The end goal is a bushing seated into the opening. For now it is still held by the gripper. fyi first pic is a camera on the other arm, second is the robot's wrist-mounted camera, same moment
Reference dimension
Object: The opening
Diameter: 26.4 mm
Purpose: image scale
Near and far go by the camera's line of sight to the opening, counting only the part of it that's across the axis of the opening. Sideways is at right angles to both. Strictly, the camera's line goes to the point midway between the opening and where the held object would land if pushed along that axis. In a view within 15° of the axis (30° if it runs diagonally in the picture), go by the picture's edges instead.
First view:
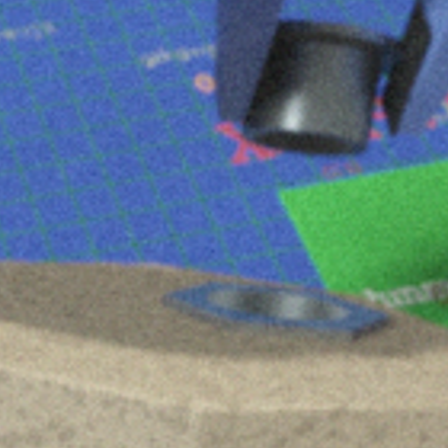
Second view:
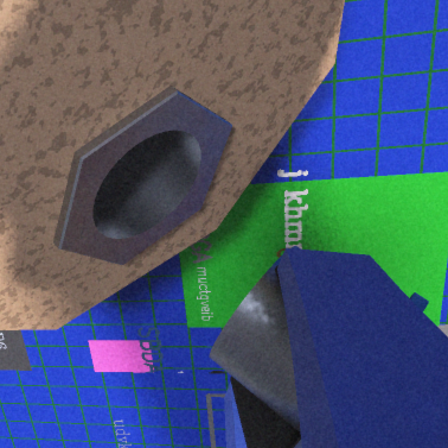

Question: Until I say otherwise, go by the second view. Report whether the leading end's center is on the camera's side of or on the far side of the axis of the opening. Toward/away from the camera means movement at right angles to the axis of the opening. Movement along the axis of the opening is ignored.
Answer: camera's side
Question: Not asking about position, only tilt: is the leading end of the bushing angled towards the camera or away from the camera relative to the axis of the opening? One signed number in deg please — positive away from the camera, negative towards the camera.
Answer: -14.4
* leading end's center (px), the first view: [303, 143]
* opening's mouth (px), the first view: [276, 304]
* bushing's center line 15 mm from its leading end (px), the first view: [317, 62]
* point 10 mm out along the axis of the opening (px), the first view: [283, 253]
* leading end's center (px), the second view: [253, 302]
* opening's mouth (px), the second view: [148, 186]
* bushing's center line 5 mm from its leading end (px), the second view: [281, 323]
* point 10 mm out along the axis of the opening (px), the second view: [182, 218]
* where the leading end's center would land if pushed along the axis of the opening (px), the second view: [135, 190]
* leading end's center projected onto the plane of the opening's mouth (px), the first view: [278, 307]
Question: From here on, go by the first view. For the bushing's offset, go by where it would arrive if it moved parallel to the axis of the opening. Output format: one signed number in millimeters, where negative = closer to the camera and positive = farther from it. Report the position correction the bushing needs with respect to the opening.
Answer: 3
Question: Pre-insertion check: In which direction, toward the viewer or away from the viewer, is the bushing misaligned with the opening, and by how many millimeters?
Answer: Toward the viewer, 3 mm
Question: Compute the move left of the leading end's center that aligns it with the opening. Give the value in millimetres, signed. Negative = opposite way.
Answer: 1
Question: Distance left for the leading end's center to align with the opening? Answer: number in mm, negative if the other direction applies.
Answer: 1
